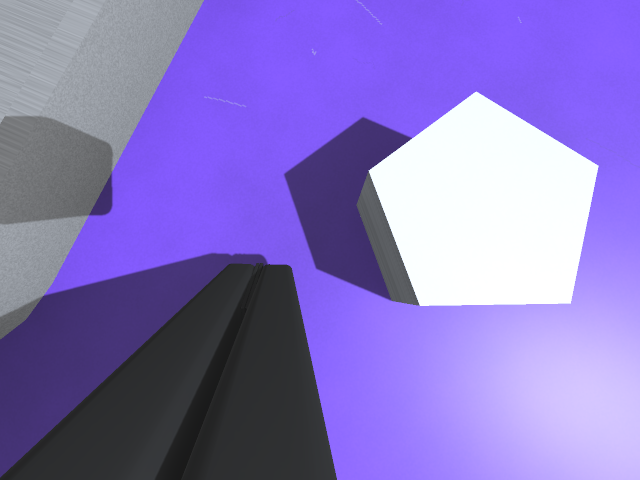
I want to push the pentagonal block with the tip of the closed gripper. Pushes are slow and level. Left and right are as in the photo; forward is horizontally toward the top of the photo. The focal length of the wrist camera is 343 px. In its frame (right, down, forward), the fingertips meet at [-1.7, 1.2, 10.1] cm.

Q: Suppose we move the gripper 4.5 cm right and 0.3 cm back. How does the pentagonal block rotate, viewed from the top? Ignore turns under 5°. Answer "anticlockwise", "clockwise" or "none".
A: anticlockwise
